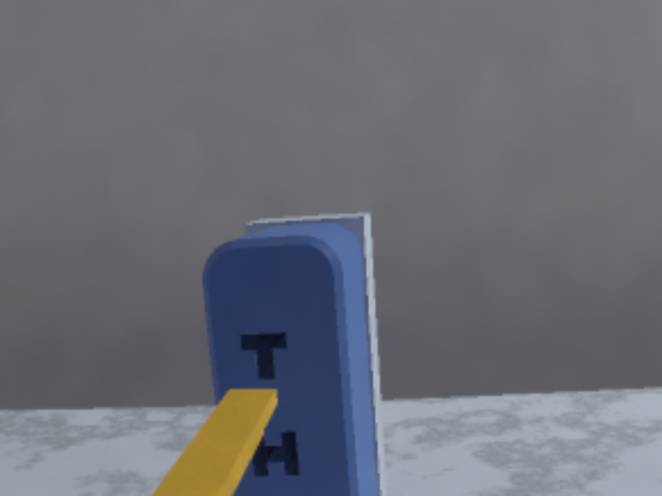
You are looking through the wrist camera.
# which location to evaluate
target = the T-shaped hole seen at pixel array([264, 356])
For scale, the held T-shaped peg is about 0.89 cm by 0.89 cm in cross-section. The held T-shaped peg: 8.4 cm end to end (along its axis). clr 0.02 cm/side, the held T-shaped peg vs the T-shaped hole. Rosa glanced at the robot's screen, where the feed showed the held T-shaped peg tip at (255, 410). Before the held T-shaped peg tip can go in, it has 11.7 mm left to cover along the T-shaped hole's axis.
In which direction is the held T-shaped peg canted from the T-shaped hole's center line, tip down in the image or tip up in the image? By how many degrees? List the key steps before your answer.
Tip at (255, 410)
30 mm back along its center line: (217, 473)
If it were straight, that would be at (213, 468)
The difference has a component of 4.8 px down in the image
At about 6.1 px/mm, that's 4.8 / 6.1 = 0.8 mm
Its back end leans asin(0.8 / 30) = 2° that way, so its tip points up in the image
Answer: 2° up

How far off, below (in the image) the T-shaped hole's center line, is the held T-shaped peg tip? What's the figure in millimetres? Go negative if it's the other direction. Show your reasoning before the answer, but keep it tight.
Tip at (255, 410), T-shaped hole at (264, 356)
Gap along the axis ≈ 11.7 mm
Pushed straight in, it lands at (267, 393)
Its miss has a component of 36.6 px down in the image
Scale that way ≈ 4.79 px/mm
Offset = 36.6 / 4.79 = 7.6 mm
Answer: 7.6
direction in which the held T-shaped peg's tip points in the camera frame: [-0.02, -0.25, 0.97]
